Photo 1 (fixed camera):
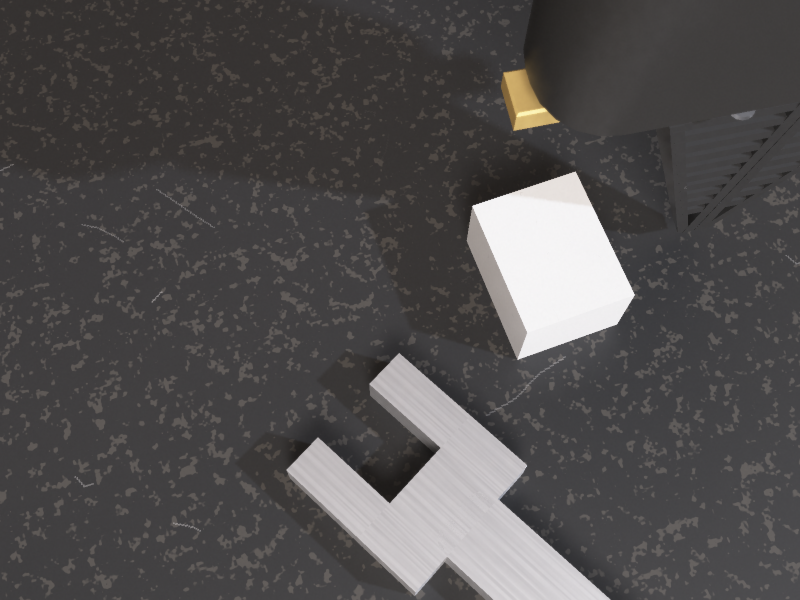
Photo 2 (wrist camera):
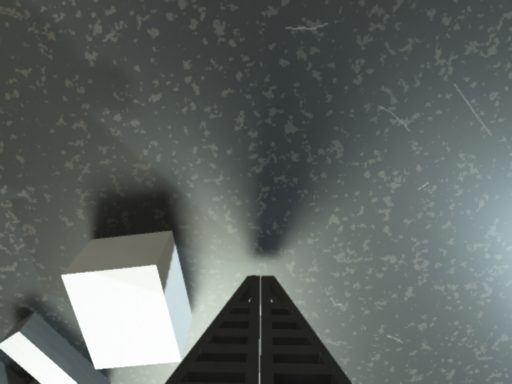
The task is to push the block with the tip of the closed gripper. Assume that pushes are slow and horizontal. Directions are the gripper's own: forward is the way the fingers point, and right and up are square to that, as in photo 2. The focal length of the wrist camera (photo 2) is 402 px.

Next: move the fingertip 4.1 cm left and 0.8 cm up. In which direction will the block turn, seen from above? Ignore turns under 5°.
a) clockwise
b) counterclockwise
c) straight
b

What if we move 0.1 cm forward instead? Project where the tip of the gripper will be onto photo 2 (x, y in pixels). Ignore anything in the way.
(260, 279)

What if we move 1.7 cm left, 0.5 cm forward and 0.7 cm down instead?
(212, 287)

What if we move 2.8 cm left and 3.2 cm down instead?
(182, 355)

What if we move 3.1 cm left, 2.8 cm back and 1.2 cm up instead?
(137, 301)

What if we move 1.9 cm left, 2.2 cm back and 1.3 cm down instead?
(195, 360)
